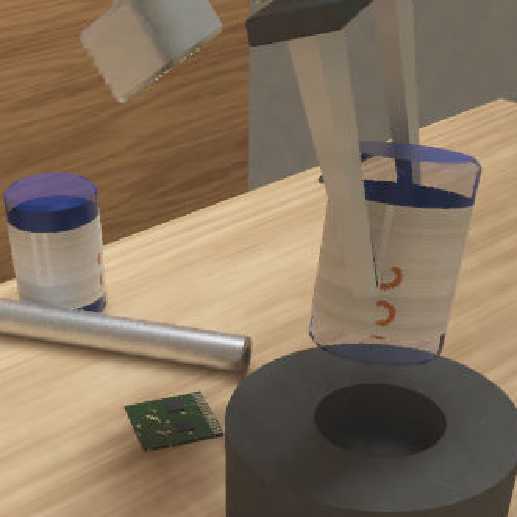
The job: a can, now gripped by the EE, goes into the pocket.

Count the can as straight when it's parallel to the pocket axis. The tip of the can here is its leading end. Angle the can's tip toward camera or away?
away
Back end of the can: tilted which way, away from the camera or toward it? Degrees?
Away from the camera, 13°
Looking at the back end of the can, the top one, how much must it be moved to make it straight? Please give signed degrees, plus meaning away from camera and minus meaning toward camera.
-13°
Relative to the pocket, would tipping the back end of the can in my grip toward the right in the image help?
No
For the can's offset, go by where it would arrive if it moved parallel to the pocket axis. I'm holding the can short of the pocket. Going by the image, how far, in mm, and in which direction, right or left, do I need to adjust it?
4.4 mm, right
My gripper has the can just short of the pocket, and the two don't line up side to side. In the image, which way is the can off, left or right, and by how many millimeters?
Left, 4.4 mm
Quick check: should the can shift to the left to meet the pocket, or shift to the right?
It should shift to the right.
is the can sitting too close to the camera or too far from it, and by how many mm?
too far from the camera, 3.1 mm
